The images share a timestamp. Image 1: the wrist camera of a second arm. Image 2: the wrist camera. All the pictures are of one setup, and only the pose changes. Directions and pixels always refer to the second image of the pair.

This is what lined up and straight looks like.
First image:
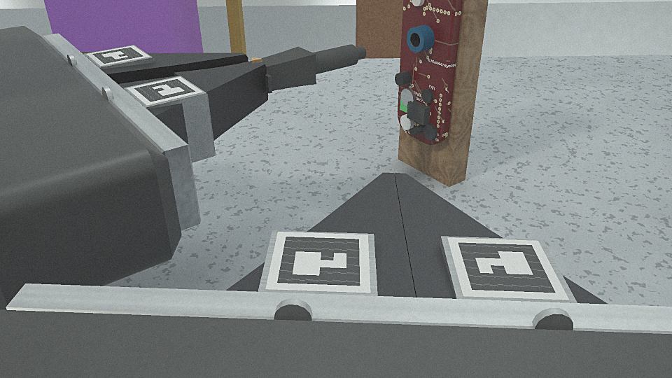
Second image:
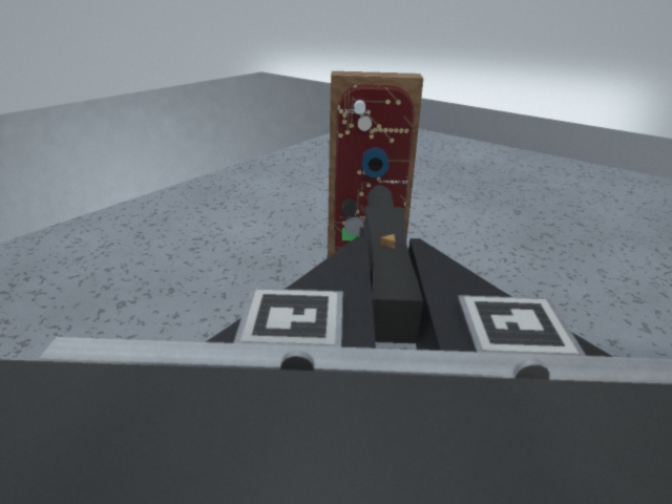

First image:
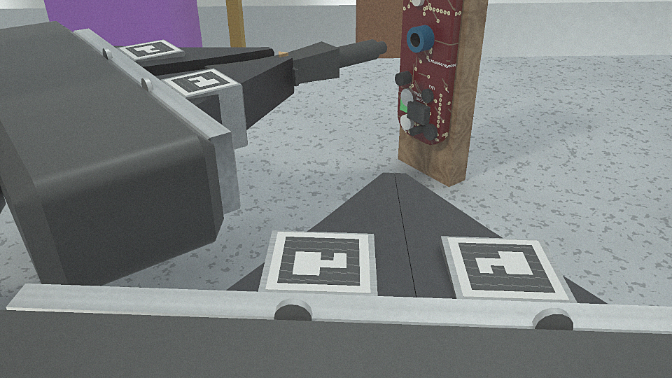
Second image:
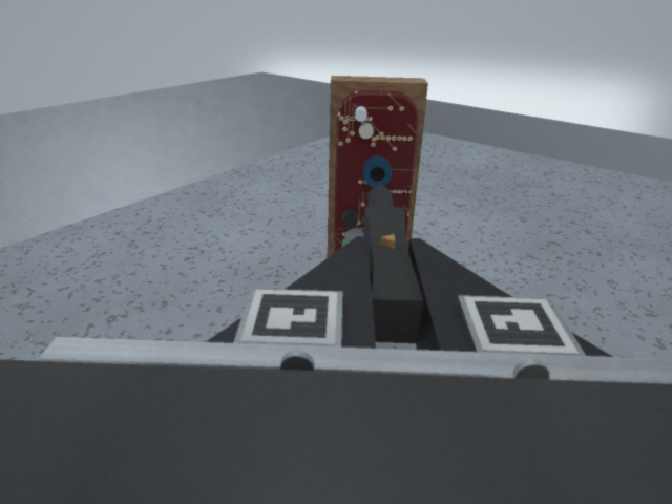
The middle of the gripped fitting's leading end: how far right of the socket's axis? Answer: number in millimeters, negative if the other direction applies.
-0.3
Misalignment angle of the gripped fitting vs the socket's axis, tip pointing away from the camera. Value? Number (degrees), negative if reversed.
0
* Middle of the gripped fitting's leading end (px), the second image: (379, 191)
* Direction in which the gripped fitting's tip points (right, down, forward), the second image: [0.03, -0.48, 0.88]
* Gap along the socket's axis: 16.3 mm

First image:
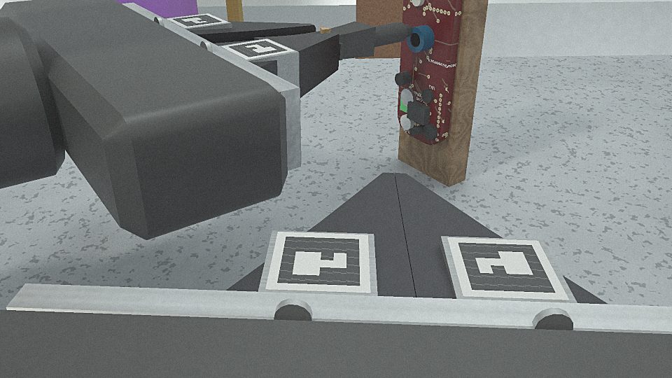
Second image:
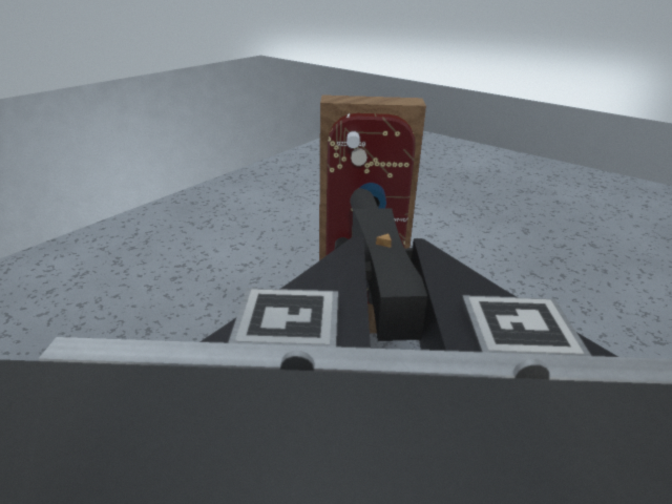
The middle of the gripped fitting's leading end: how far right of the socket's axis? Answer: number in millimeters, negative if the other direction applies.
-3.5
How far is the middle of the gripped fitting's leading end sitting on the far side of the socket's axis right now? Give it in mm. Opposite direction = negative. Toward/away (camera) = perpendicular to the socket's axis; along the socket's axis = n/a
-3.5
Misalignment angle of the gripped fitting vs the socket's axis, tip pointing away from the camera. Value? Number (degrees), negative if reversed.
3
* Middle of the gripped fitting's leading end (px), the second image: (359, 195)
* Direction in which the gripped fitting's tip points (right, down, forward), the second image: [-0.09, -0.46, 0.89]
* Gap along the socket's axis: 0.4 mm
